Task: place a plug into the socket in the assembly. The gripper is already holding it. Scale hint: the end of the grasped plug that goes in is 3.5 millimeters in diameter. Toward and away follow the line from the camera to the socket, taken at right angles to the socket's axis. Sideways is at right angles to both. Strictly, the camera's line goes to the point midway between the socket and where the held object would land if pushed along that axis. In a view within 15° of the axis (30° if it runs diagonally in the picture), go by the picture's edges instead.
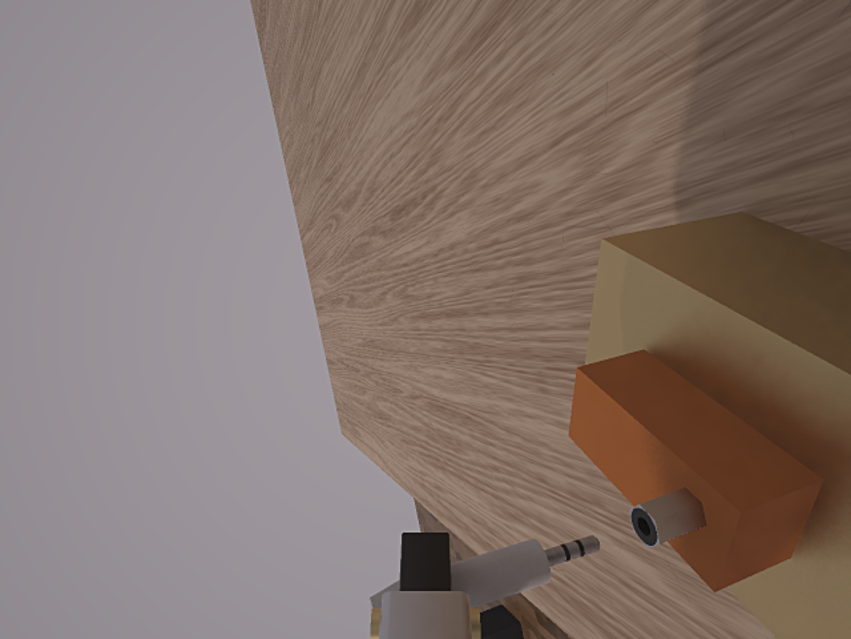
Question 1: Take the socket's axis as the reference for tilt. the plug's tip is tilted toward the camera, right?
yes
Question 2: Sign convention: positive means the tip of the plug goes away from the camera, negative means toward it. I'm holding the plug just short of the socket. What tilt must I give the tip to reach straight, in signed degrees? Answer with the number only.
2
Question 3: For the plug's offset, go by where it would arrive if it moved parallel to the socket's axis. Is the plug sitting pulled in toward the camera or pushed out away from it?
Pushed out away from the camera, 1 mm.
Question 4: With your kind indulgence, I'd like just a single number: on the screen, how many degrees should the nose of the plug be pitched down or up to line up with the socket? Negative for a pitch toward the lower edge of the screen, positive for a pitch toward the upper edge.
+3°
